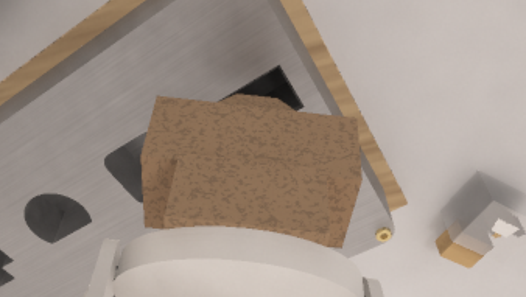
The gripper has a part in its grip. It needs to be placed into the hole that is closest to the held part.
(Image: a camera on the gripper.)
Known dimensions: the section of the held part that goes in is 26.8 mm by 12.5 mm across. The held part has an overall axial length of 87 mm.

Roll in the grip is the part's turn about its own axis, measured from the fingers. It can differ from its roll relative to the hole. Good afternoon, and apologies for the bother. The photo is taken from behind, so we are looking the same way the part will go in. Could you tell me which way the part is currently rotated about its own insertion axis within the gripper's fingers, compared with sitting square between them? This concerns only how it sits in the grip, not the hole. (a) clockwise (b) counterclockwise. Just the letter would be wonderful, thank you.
b
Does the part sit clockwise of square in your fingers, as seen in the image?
No
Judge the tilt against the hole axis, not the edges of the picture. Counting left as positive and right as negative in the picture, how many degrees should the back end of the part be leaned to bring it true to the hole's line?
-3°
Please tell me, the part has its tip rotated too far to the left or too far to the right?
Too far to the right.
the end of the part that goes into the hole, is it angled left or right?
right
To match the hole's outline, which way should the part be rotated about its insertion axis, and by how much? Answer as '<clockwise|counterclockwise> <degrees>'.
counterclockwise 37
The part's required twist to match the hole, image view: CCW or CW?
CCW
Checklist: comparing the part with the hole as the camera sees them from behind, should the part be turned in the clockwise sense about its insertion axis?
No
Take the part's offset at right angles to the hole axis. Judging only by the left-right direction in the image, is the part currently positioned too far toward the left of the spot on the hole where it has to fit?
No
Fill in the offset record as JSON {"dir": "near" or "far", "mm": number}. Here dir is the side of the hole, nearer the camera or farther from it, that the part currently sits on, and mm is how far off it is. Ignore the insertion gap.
{"dir": "near", "mm": 6.8}
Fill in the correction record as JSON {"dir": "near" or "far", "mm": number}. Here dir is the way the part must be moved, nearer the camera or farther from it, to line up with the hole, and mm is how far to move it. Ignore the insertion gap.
{"dir": "far", "mm": 6.8}
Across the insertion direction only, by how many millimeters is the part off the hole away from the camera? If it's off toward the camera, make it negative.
-6.8 mm
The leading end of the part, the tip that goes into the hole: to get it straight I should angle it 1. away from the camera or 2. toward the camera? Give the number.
1
